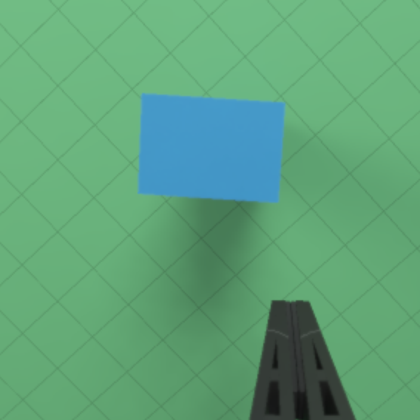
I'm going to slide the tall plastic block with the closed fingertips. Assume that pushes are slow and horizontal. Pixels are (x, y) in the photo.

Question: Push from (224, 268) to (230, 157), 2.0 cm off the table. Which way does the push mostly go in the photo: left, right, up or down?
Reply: up

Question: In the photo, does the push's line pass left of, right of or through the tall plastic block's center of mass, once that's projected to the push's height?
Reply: Through it

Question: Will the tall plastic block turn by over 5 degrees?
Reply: No
